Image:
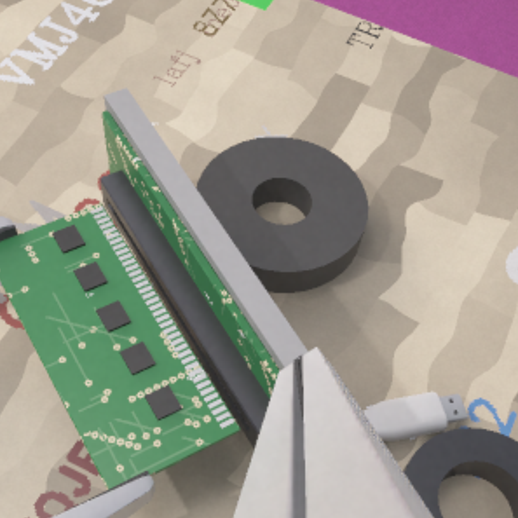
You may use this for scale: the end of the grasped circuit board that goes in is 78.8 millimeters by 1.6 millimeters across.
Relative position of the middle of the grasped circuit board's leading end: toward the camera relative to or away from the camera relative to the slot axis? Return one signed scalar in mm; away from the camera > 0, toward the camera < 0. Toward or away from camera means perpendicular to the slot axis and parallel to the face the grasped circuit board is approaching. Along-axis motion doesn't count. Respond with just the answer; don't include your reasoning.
-0.1
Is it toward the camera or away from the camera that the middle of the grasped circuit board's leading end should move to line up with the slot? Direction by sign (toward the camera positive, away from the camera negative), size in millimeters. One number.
-0.1
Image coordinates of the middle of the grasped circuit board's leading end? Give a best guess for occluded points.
[165, 308]
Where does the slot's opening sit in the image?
[172, 306]
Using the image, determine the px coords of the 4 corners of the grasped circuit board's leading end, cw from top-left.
[104, 206], [237, 422], [236, 425], [104, 210]
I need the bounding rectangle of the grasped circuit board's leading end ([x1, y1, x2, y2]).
[104, 206, 237, 425]
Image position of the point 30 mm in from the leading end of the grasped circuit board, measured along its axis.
[58, 355]
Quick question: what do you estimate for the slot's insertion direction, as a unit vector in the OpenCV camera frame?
[0.87, -0.42, 0.27]
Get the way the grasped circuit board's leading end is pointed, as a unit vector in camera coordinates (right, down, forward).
[0.87, -0.42, 0.27]
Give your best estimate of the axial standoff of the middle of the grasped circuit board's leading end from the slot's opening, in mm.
1.9 mm
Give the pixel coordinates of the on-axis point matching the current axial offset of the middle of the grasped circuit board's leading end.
[166, 309]
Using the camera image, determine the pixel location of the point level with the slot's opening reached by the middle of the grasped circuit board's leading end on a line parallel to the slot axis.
[172, 306]
